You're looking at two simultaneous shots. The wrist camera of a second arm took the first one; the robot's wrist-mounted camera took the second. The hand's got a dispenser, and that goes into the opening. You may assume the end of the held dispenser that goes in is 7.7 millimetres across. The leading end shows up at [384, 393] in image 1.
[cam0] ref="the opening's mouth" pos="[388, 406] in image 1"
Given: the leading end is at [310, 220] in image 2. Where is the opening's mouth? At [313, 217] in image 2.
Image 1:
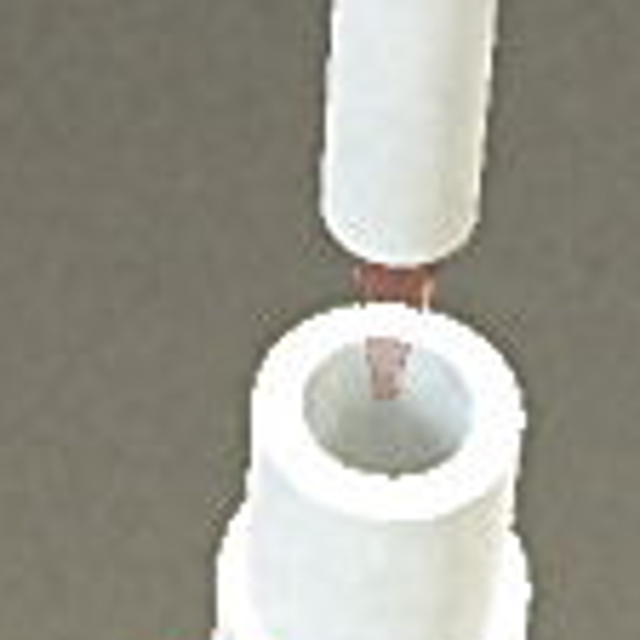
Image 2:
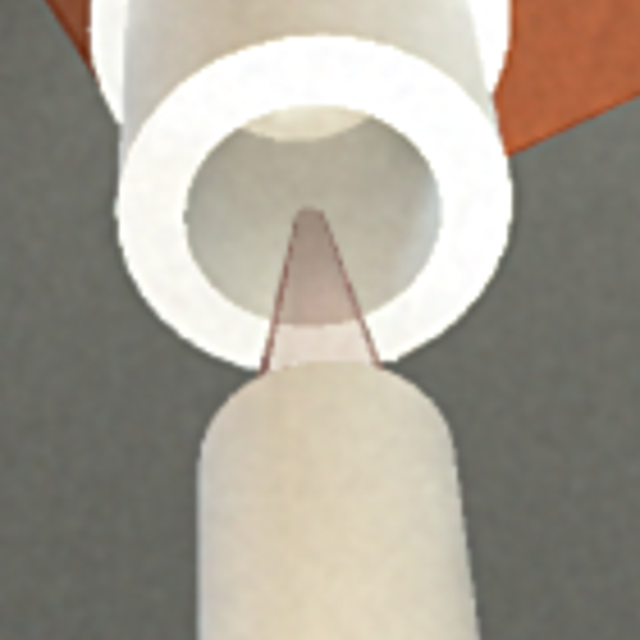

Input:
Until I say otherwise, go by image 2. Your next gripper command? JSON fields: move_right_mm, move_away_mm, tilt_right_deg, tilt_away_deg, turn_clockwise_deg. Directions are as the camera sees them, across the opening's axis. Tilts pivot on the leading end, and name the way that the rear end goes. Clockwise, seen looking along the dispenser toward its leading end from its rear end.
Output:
{"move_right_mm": 0.2, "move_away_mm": 0.5, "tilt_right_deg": 0, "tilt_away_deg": 0, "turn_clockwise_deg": 0}
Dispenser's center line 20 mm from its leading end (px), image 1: [398, 217]
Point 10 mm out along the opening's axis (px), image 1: [395, 320]
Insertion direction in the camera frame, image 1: [-0.02, 0.78, 0.63]
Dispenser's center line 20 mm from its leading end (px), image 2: [325, 447]
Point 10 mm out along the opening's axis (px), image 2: [321, 323]
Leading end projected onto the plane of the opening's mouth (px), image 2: [309, 210]
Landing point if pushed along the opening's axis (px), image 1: [384, 402]
